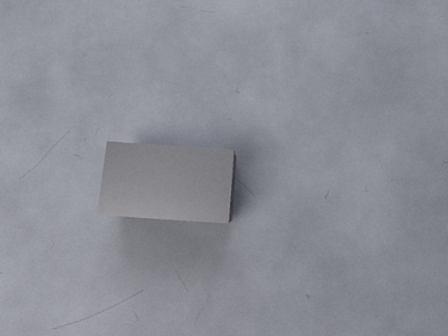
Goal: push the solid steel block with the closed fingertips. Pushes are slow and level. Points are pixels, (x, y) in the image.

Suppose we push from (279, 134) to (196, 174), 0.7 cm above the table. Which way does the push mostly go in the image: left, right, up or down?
left

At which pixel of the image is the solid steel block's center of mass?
(173, 183)

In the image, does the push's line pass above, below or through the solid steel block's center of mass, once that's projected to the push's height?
Through it

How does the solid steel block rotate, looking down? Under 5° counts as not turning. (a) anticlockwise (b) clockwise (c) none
c
